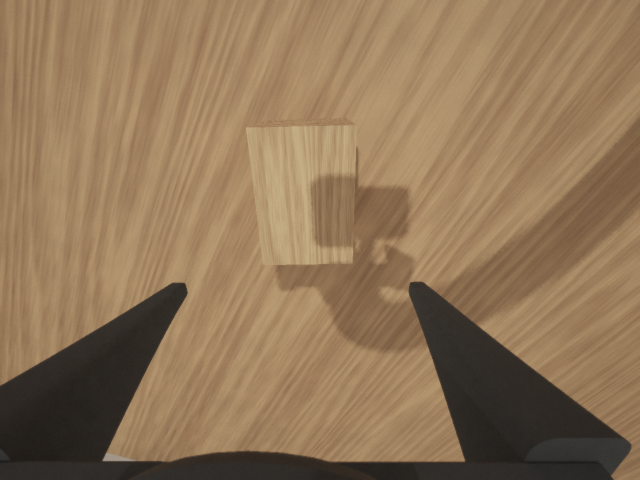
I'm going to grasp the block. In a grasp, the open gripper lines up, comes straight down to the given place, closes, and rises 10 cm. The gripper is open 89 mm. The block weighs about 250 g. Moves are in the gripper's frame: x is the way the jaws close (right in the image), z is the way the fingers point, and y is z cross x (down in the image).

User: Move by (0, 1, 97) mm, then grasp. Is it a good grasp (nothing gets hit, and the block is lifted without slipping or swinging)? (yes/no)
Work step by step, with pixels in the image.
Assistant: Open fingertips: (244, 208) and (371, 208)
Their height above the table: 56 mm
Way in: clear.
The fingers overlap it by 18 mm from their tips.
Width at the pads: 62 mm
Once gripped, the pads press on it head-on.
Weight: about 250 g
Center of mass: (307, 187), 10 mm horizontally from the middle of where it's gripped
The pads can hold that.
Answer: yes

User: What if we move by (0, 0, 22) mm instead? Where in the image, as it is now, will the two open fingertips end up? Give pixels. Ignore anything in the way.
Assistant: (206, 260) and (396, 260)

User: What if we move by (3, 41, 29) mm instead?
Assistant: (229, 319) and (390, 319)
